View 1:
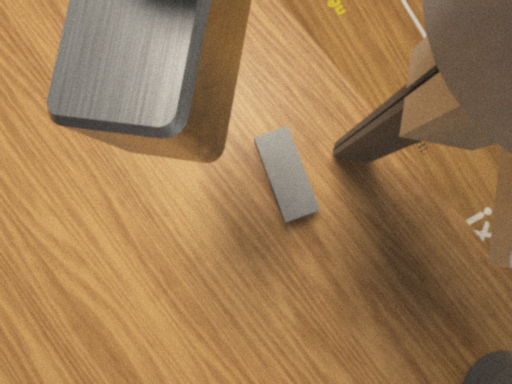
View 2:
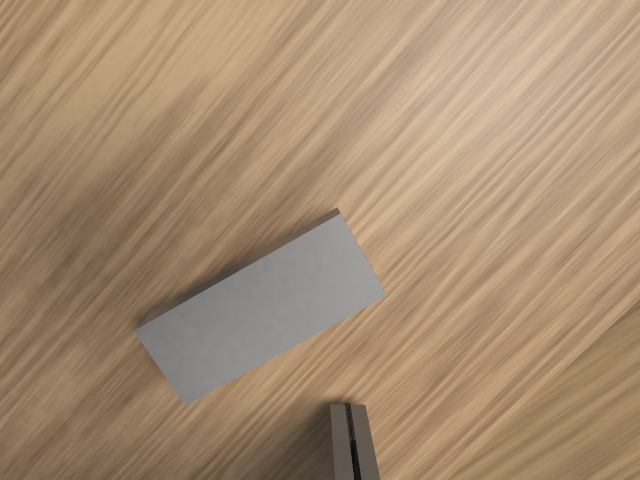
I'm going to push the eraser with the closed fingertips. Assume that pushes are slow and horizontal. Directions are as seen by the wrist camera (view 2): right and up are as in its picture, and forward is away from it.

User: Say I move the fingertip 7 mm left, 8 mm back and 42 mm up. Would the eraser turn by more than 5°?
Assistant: Yes.
